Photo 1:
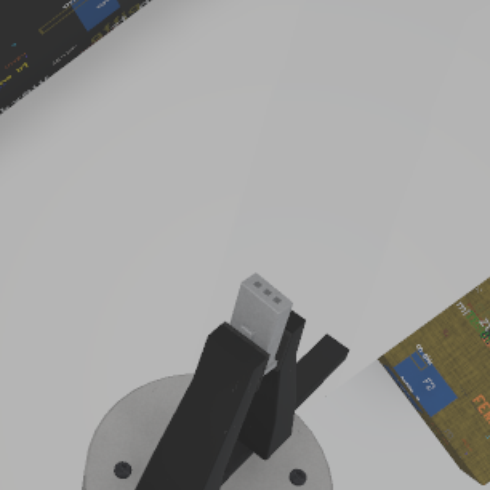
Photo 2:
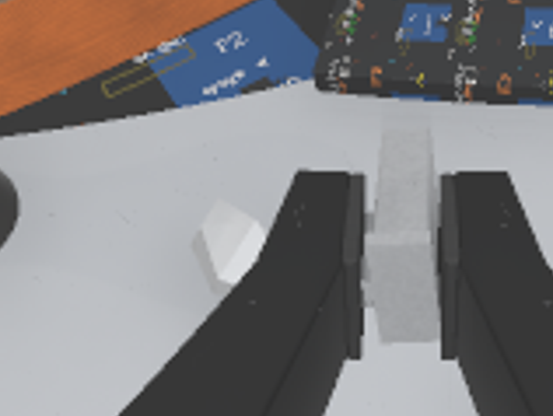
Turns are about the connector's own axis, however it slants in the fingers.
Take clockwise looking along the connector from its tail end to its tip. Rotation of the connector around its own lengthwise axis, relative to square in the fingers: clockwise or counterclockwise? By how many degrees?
Counterclockwise, 5 degrees
